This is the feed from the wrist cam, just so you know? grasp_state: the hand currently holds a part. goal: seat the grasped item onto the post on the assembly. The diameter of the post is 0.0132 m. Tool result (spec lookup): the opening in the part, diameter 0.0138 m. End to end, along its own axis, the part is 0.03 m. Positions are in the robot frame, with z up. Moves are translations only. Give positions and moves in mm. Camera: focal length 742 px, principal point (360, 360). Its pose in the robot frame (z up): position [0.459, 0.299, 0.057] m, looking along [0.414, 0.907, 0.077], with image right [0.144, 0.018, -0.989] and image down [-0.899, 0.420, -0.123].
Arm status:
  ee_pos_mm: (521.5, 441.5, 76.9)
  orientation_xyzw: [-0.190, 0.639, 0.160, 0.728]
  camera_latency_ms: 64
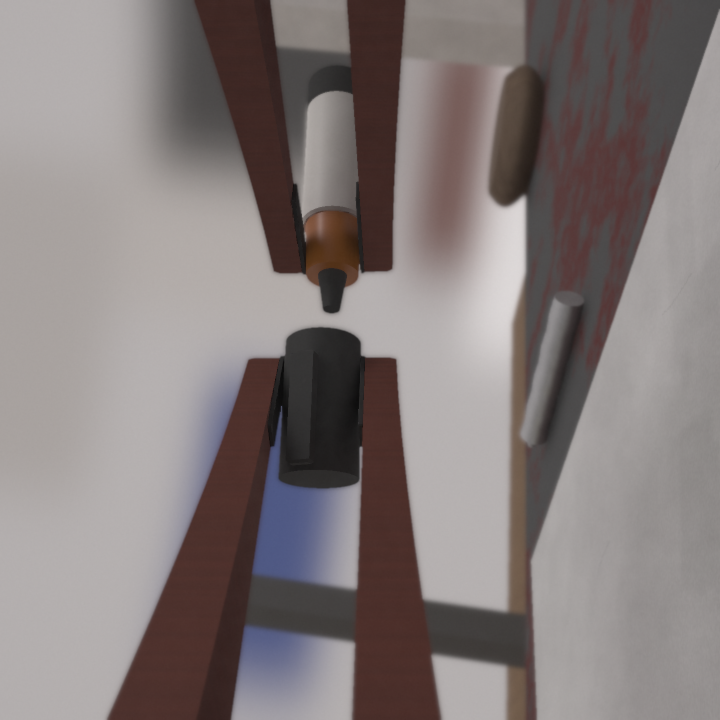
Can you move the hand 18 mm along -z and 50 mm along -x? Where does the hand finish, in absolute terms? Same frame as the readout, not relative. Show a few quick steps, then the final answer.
Now at (521.5, 441.5, 76.9)
Move by (-50.0, 0.0, -18.0)
x: 521.5 - 50.0 = 471.5
y: 441.5 + 0.0 = 441.5
z: 76.9 - 18.0 = 58.9
Final answer: (471.5, 441.5, 58.9)
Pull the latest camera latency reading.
64 ms
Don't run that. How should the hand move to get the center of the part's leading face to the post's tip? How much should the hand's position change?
(9.6, 3.1, 0.0)
